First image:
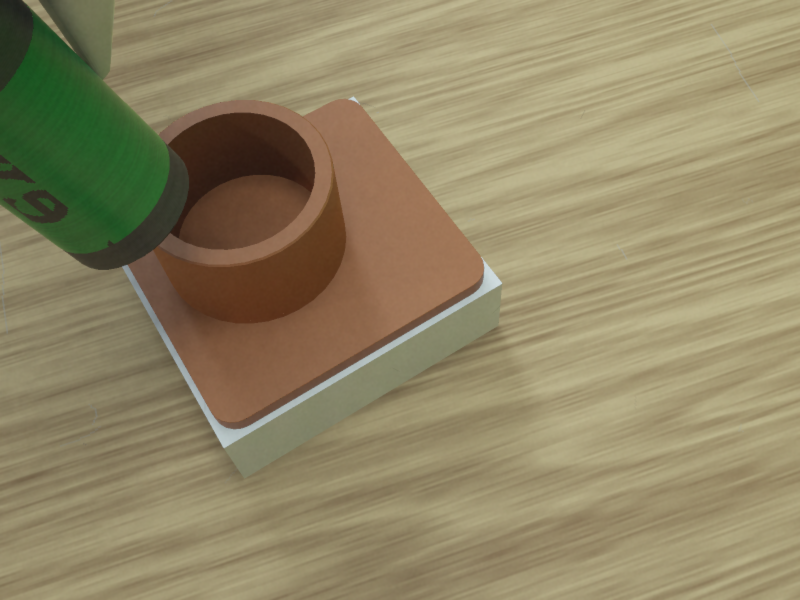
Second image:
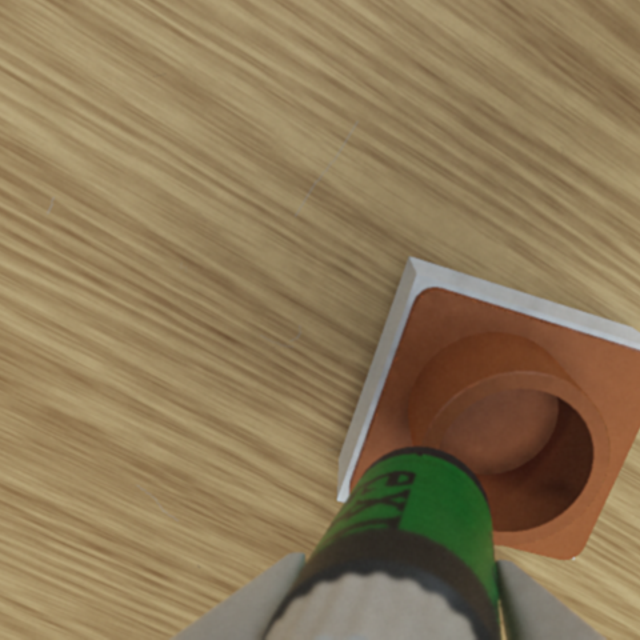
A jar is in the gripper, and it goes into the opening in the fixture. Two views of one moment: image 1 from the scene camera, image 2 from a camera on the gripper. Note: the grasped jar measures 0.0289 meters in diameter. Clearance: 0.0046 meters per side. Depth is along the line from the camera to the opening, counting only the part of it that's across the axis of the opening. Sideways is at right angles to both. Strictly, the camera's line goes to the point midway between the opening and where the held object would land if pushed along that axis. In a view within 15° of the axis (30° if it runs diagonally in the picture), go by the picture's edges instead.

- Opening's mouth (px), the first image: [232, 178]
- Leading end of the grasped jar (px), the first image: [133, 212]
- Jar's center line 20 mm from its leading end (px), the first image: [67, 155]
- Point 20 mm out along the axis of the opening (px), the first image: [211, 121]
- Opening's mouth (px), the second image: [515, 462]
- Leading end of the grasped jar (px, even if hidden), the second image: [420, 514]
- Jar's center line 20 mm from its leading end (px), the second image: [410, 555]
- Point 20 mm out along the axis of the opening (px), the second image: [542, 516]
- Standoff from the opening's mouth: 16.3 mm
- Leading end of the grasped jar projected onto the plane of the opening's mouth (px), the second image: [412, 470]
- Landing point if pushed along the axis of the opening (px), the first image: [156, 253]
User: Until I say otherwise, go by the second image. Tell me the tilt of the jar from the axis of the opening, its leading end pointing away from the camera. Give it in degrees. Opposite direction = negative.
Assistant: 19
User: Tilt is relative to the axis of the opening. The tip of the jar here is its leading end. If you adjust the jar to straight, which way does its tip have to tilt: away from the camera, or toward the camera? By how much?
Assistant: Toward the camera, 19 degrees
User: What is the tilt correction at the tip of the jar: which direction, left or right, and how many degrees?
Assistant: Left, 6°
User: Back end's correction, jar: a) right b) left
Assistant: a
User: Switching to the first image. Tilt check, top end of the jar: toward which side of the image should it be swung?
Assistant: Right
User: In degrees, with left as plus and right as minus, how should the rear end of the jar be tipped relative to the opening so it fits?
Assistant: -17°
